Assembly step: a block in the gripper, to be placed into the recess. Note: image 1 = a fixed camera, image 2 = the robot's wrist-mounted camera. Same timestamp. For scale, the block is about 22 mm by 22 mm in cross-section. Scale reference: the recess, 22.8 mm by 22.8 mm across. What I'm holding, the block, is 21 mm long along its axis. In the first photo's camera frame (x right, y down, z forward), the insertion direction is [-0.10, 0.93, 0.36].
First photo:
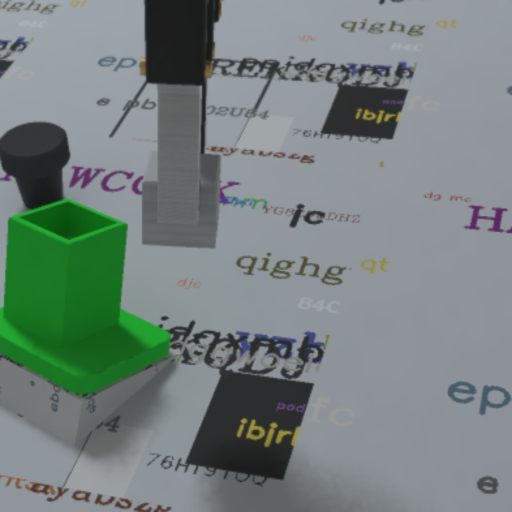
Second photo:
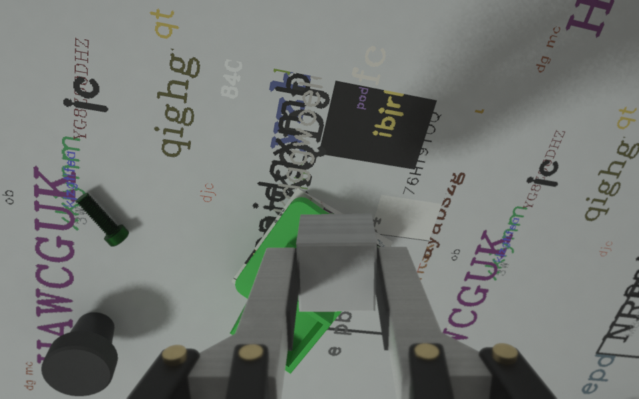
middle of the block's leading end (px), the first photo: (181,230)
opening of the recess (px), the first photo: (68,220)
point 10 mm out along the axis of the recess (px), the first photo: (70,191)
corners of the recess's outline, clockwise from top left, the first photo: (18,217), (68,201), (117,222), (68,240)
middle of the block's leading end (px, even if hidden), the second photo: (336,245)
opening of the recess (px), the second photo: (279,328)
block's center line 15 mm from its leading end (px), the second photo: (336,268)
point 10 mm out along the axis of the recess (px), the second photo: (274,344)
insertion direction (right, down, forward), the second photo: [0.12, -0.29, 0.95]
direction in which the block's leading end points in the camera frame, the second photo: [0.02, -0.36, 0.93]
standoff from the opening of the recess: 10 mm
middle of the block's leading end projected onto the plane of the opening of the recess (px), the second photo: (339,233)
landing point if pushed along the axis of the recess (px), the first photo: (178,260)
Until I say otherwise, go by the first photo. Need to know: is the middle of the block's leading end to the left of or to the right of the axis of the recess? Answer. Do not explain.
right
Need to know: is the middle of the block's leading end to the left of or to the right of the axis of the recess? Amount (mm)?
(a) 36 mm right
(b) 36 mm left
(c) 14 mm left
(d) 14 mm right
a
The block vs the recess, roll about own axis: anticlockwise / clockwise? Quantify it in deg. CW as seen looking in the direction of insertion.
35° anticlockwise
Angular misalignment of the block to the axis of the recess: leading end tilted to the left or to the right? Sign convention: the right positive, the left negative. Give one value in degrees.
5
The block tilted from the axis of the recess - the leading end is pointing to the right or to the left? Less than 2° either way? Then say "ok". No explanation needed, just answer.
right
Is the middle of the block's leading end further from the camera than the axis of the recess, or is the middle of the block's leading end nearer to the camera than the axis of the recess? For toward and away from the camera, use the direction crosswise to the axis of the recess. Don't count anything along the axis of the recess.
nearer
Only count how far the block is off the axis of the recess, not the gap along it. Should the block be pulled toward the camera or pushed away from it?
pushed
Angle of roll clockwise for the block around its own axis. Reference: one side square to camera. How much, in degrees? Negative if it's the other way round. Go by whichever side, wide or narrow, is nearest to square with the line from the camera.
4
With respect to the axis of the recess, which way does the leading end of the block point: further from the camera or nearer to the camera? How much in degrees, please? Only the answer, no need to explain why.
6° further
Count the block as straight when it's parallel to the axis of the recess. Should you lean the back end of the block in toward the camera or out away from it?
away
